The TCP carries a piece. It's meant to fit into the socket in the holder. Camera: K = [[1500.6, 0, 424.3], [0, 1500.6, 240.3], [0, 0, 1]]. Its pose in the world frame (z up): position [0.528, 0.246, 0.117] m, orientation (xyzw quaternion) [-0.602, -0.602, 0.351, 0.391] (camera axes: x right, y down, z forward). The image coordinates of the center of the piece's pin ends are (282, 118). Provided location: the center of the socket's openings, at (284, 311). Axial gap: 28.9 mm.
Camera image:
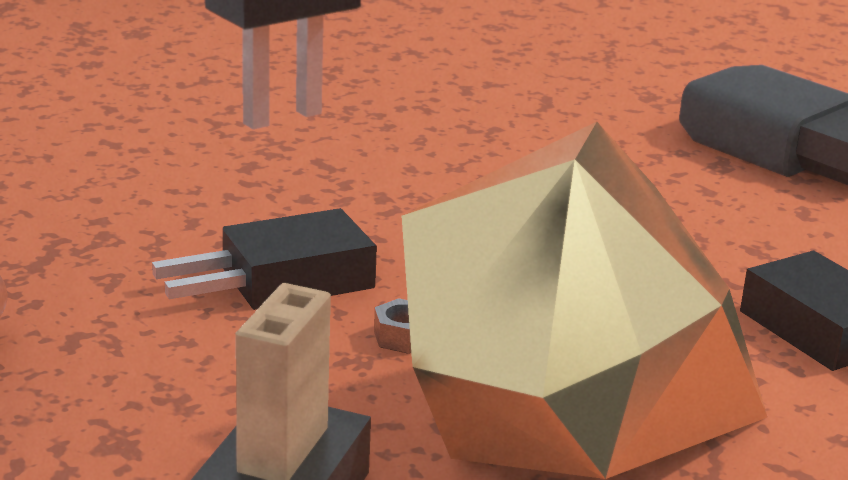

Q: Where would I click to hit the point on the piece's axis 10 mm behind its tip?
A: (283, 44)
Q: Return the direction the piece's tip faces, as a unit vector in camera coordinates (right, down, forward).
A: [-0.05, 0.89, 0.45]
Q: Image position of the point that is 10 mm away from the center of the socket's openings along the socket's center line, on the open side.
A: (284, 246)
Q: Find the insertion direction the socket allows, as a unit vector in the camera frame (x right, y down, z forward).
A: [-0.05, 0.89, 0.45]
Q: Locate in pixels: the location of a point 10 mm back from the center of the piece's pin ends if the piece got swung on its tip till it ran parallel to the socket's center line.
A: (283, 44)
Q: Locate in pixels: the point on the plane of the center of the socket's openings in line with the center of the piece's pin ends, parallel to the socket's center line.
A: (281, 315)
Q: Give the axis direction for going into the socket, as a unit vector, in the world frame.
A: [0.00, 0.00, -1.00]
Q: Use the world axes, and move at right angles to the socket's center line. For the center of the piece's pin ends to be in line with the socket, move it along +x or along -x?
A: -x
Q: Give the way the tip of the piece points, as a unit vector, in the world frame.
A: [0.00, 0.00, -1.00]
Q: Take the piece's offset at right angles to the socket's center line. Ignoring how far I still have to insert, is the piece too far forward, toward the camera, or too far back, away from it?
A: It's too far forward.
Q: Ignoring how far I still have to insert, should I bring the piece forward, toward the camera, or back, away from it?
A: I should bring it back.
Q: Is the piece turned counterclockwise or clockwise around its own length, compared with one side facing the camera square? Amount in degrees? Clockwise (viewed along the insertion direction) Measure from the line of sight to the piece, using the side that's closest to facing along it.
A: 33° counterclockwise
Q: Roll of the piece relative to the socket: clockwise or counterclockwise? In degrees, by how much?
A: 33° clockwise
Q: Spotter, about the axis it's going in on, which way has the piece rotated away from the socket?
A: Clockwise
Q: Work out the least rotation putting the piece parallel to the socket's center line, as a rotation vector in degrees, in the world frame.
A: [0, 0, 0]
